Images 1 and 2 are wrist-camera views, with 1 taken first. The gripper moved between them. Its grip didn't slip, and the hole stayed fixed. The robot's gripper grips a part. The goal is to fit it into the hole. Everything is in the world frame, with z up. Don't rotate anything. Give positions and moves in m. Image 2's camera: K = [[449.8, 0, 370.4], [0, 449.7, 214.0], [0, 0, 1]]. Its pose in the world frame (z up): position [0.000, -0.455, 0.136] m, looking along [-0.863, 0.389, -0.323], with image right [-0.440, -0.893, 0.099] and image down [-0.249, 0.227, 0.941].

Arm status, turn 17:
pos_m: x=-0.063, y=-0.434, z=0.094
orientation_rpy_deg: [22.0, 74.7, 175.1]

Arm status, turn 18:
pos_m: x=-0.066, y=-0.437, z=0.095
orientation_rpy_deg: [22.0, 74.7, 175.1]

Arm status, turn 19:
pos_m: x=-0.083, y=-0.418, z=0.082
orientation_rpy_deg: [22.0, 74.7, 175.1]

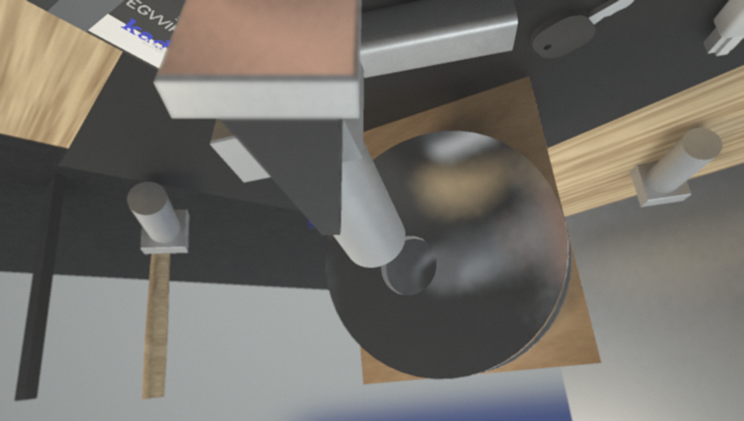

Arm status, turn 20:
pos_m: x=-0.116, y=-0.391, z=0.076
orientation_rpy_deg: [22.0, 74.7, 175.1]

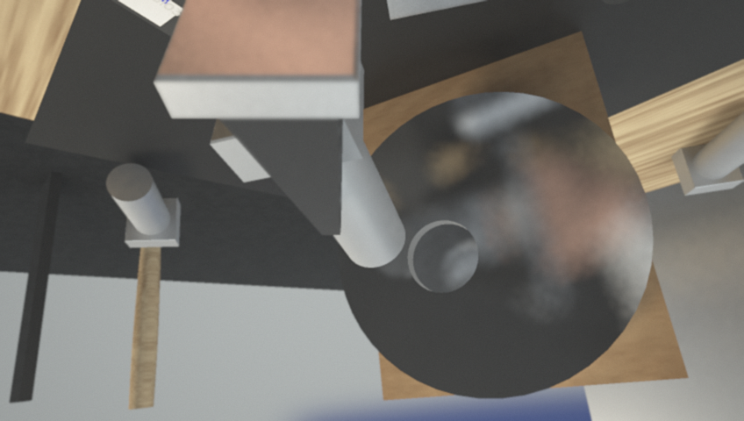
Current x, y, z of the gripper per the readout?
x=-0.116, y=-0.391, z=0.076
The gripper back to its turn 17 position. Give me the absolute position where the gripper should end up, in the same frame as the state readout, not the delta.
x=-0.063, y=-0.434, z=0.094
